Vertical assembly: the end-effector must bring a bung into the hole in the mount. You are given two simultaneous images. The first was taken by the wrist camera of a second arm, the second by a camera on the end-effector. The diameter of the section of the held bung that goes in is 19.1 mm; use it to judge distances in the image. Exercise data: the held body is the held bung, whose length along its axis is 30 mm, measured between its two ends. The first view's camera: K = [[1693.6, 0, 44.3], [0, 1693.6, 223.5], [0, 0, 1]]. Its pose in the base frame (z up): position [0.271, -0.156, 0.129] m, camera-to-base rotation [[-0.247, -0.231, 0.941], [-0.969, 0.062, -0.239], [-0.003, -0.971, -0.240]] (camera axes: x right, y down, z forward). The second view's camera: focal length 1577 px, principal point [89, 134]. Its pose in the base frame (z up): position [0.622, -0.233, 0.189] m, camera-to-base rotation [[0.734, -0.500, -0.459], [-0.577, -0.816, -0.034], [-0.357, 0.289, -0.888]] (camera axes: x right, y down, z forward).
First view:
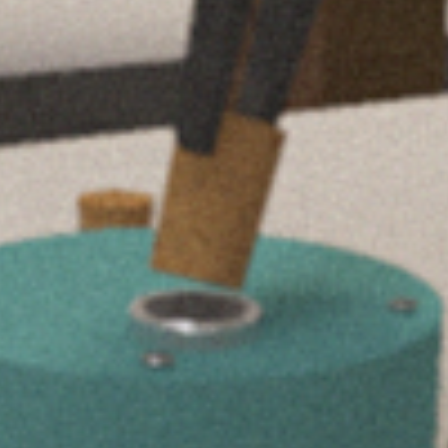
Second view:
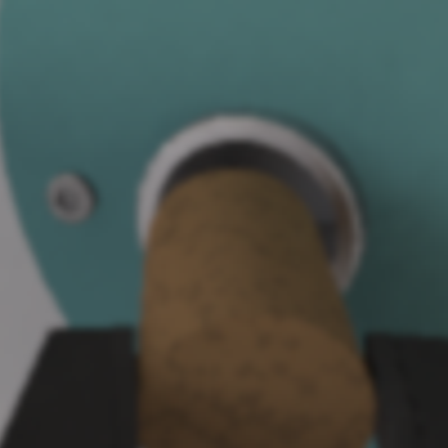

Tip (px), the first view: [194, 280]
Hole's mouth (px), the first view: [195, 306]
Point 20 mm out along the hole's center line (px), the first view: [197, 200]
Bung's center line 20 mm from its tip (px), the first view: [221, 174]
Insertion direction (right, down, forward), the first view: [0.00, 0.97, 0.24]
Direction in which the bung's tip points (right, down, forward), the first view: [-0.24, 0.97, -0.03]
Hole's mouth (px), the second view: [244, 230]
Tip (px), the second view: [231, 246]
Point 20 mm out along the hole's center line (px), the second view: [186, 303]
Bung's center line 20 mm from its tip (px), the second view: [246, 353]
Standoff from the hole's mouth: 5 mm
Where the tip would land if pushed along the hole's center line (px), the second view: [244, 228]
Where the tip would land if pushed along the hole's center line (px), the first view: [194, 306]
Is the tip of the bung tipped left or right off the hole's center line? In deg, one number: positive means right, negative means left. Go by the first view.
-13
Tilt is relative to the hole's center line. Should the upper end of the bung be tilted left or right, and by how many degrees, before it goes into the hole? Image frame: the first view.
Left, 13 degrees
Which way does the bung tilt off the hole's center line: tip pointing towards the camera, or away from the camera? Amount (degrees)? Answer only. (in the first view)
17 deg towards
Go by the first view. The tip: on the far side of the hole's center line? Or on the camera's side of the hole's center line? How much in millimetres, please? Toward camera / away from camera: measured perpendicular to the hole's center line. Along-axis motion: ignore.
0 mm
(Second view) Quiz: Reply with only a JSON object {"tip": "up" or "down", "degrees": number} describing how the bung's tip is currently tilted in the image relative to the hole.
{"tip": "up", "degrees": 7}
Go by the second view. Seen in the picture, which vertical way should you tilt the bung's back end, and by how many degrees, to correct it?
Up, 7°
